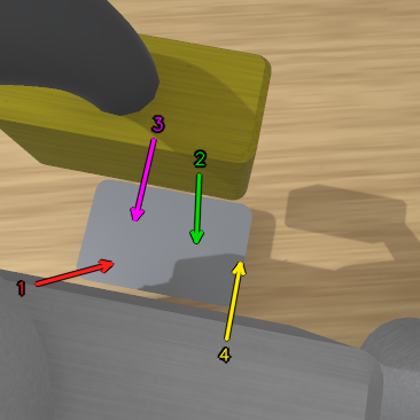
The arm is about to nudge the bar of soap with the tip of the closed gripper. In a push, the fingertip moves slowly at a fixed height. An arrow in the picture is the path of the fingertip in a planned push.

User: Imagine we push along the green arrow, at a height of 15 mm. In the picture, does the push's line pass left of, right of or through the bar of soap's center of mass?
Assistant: Right of it

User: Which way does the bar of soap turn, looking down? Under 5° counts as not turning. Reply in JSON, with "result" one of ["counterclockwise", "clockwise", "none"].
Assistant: {"result": "clockwise"}
